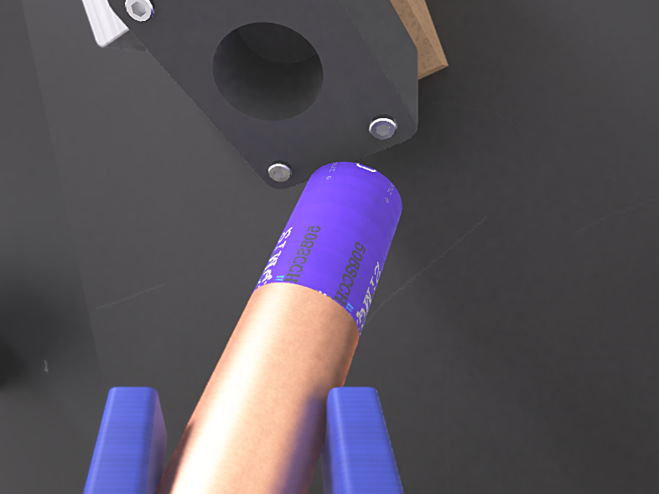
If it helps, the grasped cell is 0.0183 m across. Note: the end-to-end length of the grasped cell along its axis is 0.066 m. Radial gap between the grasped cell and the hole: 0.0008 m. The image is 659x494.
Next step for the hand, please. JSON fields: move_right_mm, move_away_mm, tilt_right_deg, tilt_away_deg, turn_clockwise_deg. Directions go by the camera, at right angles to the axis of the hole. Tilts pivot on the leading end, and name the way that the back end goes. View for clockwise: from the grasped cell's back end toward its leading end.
{"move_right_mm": -19.7, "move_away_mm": -18.0, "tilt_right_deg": 12, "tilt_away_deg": -2, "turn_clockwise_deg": 0}
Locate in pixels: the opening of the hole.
(267, 74)
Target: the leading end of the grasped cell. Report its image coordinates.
(353, 198)
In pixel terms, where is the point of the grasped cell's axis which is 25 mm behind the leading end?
(311, 300)
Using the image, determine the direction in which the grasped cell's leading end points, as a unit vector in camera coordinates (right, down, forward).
[0.39, -0.72, 0.58]
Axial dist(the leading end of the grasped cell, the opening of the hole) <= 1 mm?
no
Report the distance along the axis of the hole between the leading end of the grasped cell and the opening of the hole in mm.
8.5 mm
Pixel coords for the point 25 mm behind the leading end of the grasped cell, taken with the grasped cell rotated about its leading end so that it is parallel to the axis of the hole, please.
(342, 306)
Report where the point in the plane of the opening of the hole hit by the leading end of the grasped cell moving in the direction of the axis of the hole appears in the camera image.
(356, 168)
